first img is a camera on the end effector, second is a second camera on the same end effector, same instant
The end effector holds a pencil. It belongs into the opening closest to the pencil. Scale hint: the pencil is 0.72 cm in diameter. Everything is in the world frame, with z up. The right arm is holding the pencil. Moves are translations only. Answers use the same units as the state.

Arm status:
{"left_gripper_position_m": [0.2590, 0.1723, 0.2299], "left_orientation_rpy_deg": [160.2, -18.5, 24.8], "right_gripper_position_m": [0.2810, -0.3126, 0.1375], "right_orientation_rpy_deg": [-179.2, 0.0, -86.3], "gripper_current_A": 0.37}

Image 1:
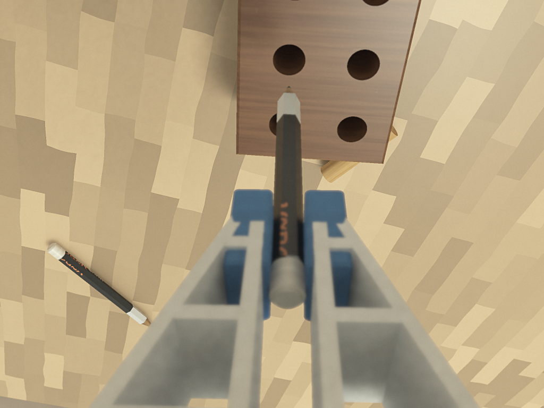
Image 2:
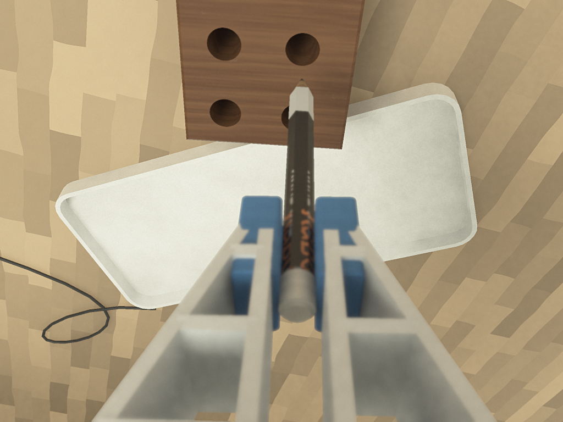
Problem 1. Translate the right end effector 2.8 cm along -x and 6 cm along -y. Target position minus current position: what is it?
[-0.0280, -0.0600, 0.0000]
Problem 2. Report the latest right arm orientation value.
[-179.2, 0.0, -86.3]
